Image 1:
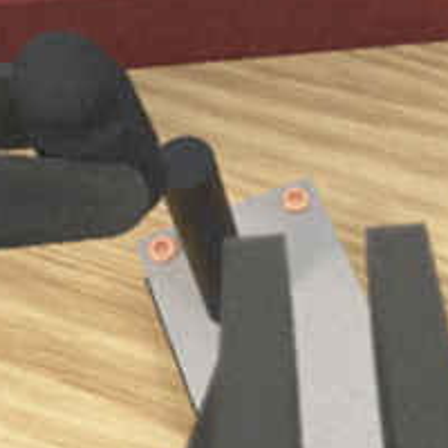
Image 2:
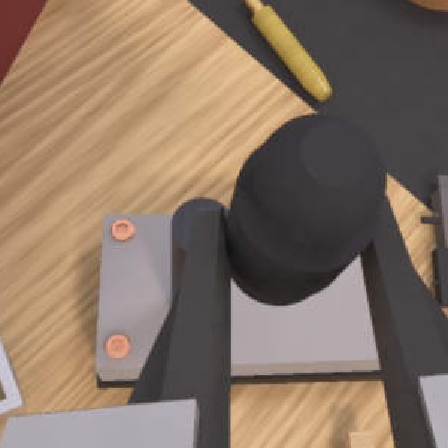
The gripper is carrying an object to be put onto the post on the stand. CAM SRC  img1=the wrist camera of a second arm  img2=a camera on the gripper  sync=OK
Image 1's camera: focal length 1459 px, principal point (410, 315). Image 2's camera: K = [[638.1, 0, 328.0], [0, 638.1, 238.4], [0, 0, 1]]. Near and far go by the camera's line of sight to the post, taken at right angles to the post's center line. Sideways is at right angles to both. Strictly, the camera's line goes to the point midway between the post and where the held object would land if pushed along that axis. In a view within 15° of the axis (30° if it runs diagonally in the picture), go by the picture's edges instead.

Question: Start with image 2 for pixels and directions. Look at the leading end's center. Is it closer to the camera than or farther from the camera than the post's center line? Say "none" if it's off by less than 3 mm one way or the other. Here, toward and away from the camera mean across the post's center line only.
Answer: Closer

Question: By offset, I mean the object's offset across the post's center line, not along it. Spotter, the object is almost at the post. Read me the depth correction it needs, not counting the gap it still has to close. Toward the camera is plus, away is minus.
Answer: -8.8 mm

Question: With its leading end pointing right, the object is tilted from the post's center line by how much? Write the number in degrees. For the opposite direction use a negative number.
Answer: -1.3

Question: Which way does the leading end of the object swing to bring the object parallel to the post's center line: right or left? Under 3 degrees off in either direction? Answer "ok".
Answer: ok

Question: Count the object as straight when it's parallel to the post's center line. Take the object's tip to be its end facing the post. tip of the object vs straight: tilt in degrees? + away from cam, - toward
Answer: +3.4°

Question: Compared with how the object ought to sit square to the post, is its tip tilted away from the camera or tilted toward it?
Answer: Away from the camera

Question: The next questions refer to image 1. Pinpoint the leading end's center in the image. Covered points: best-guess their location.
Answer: (120, 183)

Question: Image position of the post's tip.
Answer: (183, 162)

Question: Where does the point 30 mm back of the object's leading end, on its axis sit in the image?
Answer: (66, 86)

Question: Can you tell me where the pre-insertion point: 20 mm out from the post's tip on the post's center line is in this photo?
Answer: (162, 100)

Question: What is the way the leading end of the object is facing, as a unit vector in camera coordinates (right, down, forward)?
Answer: [0.10, 0.42, 0.90]

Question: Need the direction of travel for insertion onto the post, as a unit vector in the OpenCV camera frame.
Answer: [0.05, 0.45, 0.89]

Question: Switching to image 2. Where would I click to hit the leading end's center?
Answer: (277, 255)

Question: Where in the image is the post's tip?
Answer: (203, 225)

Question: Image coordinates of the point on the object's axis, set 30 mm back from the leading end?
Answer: (317, 184)

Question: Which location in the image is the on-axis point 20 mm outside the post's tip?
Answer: (208, 178)

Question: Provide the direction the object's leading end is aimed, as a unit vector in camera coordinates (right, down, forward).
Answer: [-0.23, 0.31, 0.92]

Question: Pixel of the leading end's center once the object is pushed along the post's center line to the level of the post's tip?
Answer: (264, 286)

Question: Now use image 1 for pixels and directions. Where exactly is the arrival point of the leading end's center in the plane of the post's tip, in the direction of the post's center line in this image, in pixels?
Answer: (141, 231)

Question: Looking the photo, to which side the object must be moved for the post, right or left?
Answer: Right

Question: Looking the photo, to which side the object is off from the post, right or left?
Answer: Left
